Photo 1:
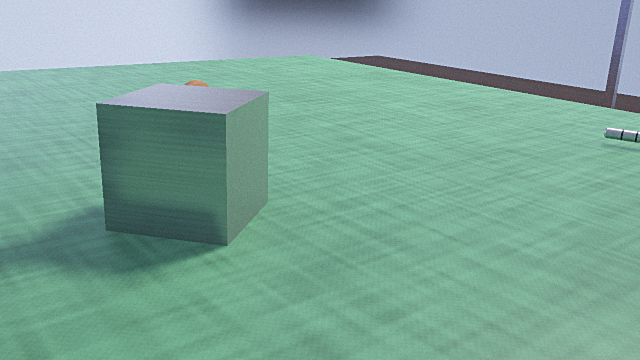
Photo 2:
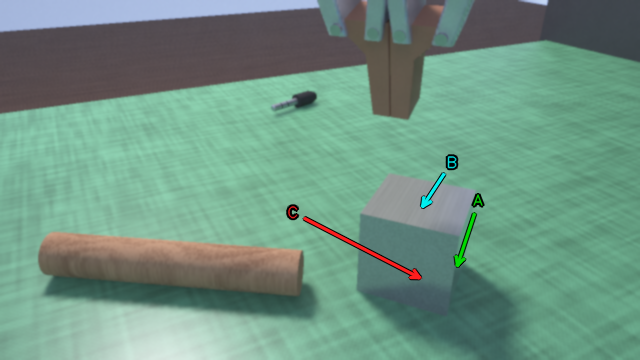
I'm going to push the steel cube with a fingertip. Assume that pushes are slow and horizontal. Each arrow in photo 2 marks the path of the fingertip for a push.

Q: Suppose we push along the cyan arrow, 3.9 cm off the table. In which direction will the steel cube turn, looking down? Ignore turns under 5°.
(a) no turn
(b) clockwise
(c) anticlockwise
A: a
